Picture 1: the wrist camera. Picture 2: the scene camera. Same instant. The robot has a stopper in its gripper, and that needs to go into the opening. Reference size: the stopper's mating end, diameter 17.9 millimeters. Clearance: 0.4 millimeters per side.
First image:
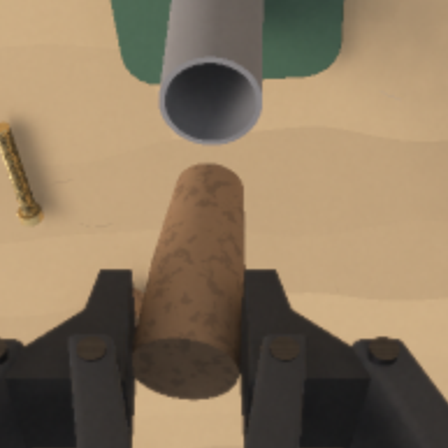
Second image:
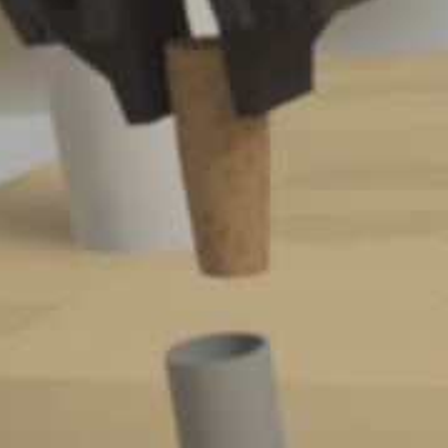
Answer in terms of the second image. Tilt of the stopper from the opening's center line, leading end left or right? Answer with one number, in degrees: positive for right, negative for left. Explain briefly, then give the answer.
Leading end at x=234, y=269
30 mm back along its center line: x=221, y=118
If it were straight, that would be at x=211, y=119
The difference has a component of 10.1 px right
At about 5.19 px/mm, that's 10.1 / 5.19 = 1.9 mm
Its tail end leans asin(1.9 / 30) = 4° that way, so its leading end points left
So: -4
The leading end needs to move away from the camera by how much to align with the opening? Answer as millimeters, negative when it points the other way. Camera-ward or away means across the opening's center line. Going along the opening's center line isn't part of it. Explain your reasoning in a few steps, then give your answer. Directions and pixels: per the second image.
The second image: leading end at x=234, y=269, opening at x=216, y=347
The first image: leading end at x=209, y=189, opening at x=210, y=103
Let g be the gap along the axis, d the offset away from the second image's camera, and s the offset to the right in the second image
s ≈ 5.9 mm
In the second image it looks 15.0 mm out along the axis: 0.96 g + 0.28 d = 15.0
In the first image it looks 1.1 mm across the axis (right is positive): 0.59 d - 0.81 s = 1.1
Solving: g = 12.7 mm, d = 10.0 mm
So: -10.0
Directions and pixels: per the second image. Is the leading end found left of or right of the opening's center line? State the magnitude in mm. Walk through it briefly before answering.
Leading end at x=234, y=269, opening at x=216, y=347
Gap along the axis ≈ 12.7 mm
Pushed straight in, it lands at x=243, y=330
Its miss has a component of 29.5 px right
Scale that way ≈ 5.03 px/mm
Offset = 29.5 / 5.03 = 5.9 mm
So: 5.9 mm right
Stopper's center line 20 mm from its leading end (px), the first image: x=199, y=262
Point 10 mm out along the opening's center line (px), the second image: x=208, y=299
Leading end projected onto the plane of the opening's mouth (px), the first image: x=212, y=148
